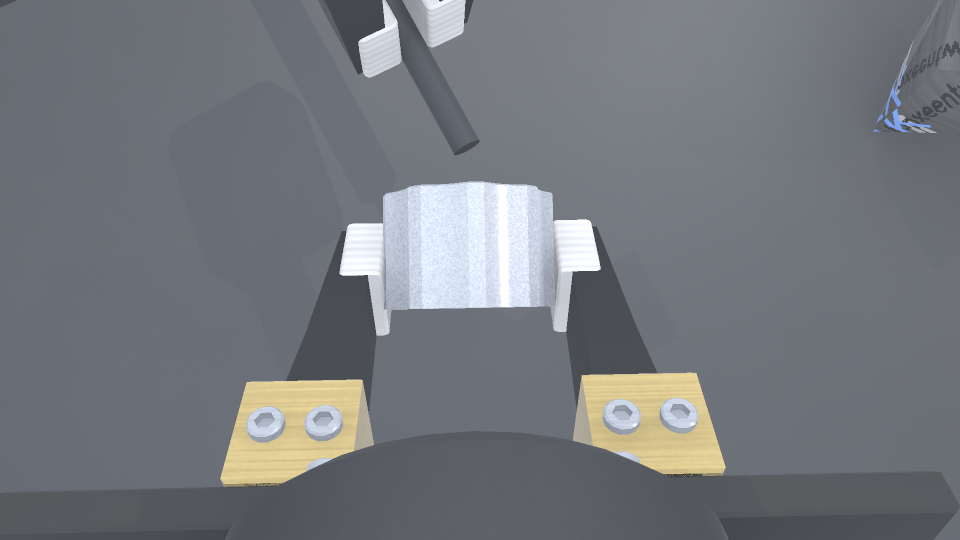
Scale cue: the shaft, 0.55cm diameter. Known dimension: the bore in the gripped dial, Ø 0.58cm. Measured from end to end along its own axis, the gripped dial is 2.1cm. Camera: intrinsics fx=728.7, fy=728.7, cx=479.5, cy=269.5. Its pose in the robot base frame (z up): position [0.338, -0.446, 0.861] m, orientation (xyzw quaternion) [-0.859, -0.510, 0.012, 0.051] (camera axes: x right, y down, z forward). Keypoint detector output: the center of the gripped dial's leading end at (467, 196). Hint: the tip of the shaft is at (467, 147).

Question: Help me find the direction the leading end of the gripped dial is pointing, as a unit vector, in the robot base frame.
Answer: [-0.89, 0.46, 0.04]
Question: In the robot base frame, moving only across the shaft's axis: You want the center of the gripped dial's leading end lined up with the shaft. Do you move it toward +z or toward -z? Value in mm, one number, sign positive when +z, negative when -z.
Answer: 2
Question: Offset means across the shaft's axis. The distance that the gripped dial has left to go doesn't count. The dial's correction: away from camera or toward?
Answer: Toward the camera.
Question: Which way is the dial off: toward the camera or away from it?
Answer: Away from the camera, 2 mm.
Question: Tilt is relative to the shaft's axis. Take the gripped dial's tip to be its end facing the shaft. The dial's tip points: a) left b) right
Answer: b
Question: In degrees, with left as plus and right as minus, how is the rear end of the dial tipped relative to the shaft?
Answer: +27°
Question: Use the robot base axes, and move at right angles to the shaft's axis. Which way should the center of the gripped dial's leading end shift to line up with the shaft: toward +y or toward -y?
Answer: +y
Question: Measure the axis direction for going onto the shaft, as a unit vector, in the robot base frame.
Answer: [-1.00, 0.00, 0.02]
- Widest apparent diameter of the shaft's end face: 29 px
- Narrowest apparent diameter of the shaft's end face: 6 px
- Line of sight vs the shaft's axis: 78°
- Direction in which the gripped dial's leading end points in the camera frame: [-0.02, -1.00, 0.06]
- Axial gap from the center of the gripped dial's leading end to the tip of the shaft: 8 mm
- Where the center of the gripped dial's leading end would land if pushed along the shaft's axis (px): (448, 160)
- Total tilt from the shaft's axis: 27°
